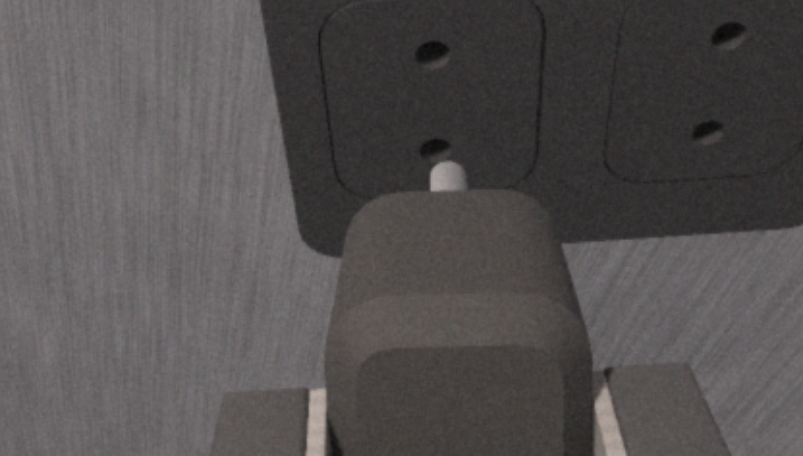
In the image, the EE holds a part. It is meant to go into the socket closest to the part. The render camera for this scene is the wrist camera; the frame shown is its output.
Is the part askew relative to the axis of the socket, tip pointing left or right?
right

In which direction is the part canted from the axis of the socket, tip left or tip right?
right

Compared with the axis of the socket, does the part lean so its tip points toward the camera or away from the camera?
away

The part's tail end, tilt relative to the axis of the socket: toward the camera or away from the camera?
toward
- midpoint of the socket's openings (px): [434, 104]
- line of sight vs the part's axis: 30°

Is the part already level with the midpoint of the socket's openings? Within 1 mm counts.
no
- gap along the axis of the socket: 26.6 mm
